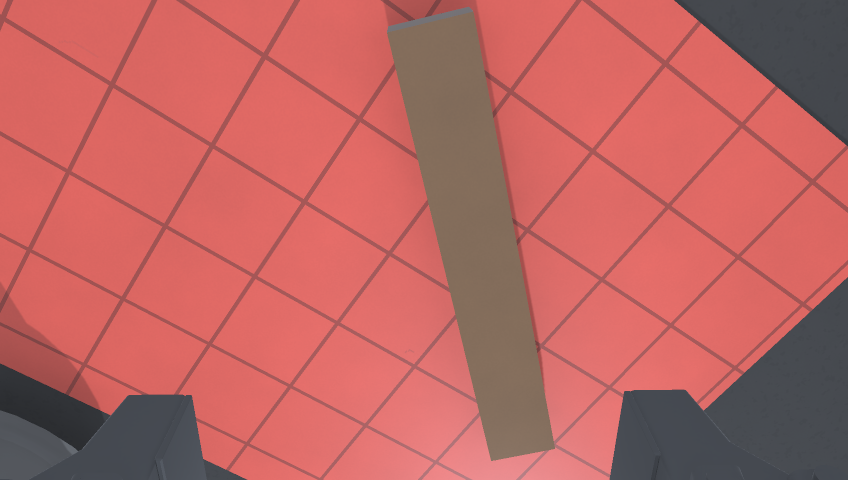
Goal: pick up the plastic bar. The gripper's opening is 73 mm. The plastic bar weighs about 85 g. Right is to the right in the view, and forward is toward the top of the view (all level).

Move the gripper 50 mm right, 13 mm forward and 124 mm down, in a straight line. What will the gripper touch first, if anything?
Nothing
